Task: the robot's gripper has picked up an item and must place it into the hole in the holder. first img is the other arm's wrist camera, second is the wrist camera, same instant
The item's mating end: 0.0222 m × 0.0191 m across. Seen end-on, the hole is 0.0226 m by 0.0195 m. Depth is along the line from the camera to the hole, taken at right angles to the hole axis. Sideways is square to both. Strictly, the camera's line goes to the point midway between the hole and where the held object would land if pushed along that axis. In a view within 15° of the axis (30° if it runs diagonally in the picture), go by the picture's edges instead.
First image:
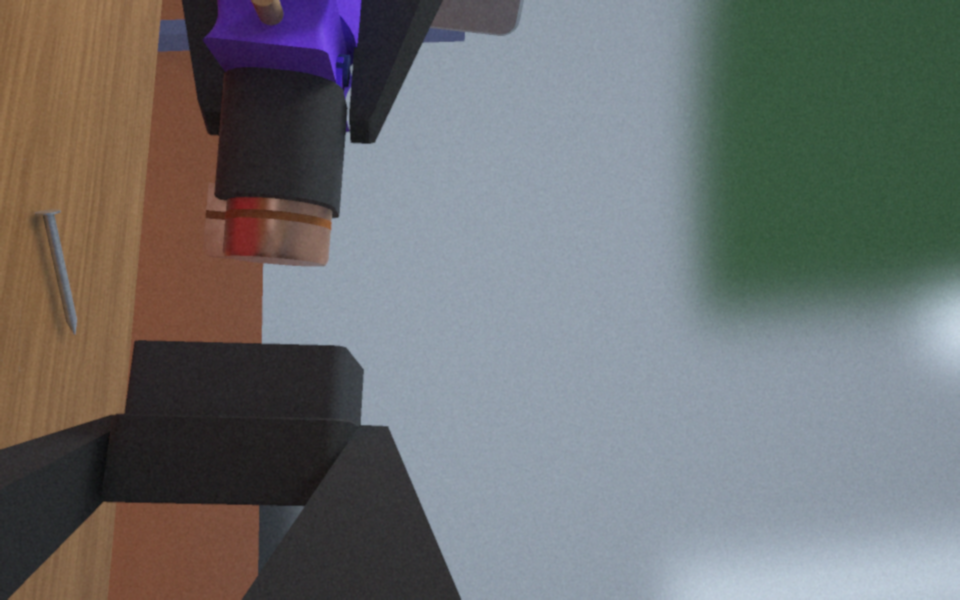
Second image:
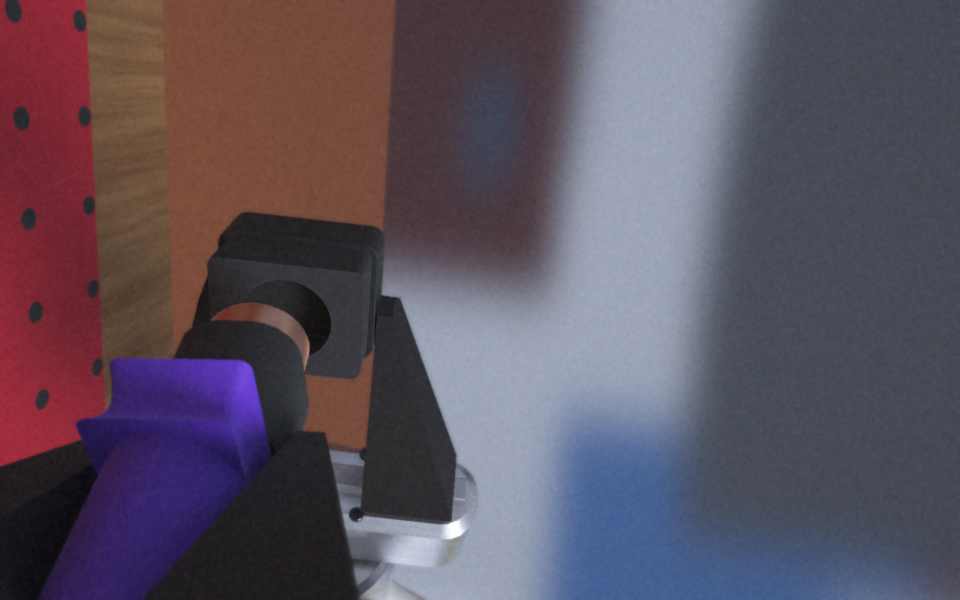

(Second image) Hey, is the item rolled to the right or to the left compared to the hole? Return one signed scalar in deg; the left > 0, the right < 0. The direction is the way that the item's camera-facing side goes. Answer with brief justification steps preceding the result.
Across its tip, its midline runs from (203, 338) to (315, 340)
Matched to the hole, that would run from (202, 335) to (315, 344)
So it's rolled about 5° to the left
Answer: 5
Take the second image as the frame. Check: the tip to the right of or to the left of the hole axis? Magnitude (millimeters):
Left, 2.9 mm
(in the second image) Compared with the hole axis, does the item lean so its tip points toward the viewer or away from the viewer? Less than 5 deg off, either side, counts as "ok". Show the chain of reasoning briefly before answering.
Tip at (259, 339)
30 mm back along its center line: (216, 467)
If it were straight, that would be at (205, 437)
The difference has a component of 26.4 px away from the viewer
At about 5.02 px/mm, that's 26.4 / 5.02 = 5.3 mm
Its rear end leans asin(5.3 / 30) = 10° that way, so its tip points toward the viewer
Answer: Toward
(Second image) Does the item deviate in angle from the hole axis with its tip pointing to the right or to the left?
Left
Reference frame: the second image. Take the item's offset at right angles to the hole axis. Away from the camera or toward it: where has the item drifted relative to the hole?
Toward it
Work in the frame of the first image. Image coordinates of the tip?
(276, 261)
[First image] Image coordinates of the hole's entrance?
(260, 357)
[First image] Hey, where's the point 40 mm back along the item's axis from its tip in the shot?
(292, 50)
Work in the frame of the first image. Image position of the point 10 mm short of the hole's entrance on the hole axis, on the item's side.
(265, 300)
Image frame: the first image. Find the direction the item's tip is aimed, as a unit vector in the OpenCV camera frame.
[-0.07, 1.00, -0.04]
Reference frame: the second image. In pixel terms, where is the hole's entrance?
(286, 320)
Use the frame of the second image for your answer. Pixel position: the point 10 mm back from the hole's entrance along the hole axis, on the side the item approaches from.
(274, 343)
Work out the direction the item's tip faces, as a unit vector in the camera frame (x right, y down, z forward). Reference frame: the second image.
[-0.01, -0.63, 0.78]
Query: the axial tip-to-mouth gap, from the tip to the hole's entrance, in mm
19.1 mm
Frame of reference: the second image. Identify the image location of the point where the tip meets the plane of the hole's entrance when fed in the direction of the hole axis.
(284, 295)
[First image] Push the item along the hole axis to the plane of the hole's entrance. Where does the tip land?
(266, 362)
